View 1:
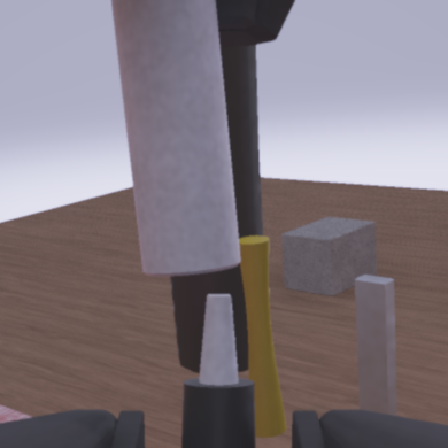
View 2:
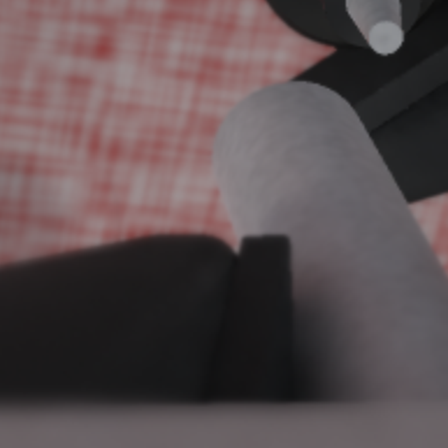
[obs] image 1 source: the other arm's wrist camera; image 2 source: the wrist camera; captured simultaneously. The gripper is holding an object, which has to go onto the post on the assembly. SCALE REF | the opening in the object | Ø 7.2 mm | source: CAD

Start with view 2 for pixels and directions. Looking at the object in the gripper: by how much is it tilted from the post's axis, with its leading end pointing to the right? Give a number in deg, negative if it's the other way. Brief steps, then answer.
Leading end at (288,151)
20 mm back along its center line: (365,318)
If it were straight, that would be at (313,303)
The difference has a component of 46.1 px to the right
At about 20.95 px/mm, that's 46.1 / 20.95 = 2.2 mm
Its tail end leans asin(2.2 / 20) = 6° that way, so its leading end points to the left
Answer: -6
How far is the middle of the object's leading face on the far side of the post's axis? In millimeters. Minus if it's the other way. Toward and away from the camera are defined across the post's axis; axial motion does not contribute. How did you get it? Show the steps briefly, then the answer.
View 2: leading end at (288,151), post at (385,37)
View 1: leading end at (192,269), post at (219,295)
Let g be the gap along the axis, d the offset away from view 2's camera, and s the offset to the right in view 2
s ≈ -7.1 mm
In view 2 it looks 4.3 mm out along the axis: 0.32 g + 0.94 d + 0.1 s = 4.3
In view 1 it looks 2.4 mm out along the axis: 1.0 g + 0.02 d - 0.05 s = 2.4
Solving: g = 2.0 mm, d = 4.7 mm
Answer: 4.7
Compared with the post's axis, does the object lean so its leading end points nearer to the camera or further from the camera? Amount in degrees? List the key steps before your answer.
Leading end at (288,151)
20 mm back along its center line: (365,318)
If it were straight, that would be at (313,303)
The difference has a component of 28.9 px further from the camera
At about 18.79 px/mm, that's 28.9 / 18.79 = 1.5 mm
Its tail end leans asin(1.5 / 20) = 4° that way, so its leading end points nearer to the camera
Answer: Nearer, 4°
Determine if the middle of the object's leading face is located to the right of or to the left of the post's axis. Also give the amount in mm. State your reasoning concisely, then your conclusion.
Leading end at (288,151), post at (385,37)
Gap along the axis ≈ 1.9 mm
Pushed straight on, it lands at (286,139)
Its miss has a component of 121.6 px to the left
Scale that way ≈ 17.23 px/mm
Offset = 121.6 / 17.23 = 7.1 mm
Answer: Left, 7.1 mm
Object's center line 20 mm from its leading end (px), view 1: (167,41)
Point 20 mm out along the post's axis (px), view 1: (219,47)
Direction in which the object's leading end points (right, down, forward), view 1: [0.10, 0.98, 0.19]
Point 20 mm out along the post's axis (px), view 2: (431,166)
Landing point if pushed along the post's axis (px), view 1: (192,290)
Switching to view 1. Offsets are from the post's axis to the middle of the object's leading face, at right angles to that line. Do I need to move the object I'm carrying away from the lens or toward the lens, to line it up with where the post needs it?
I need to move it toward the lens.
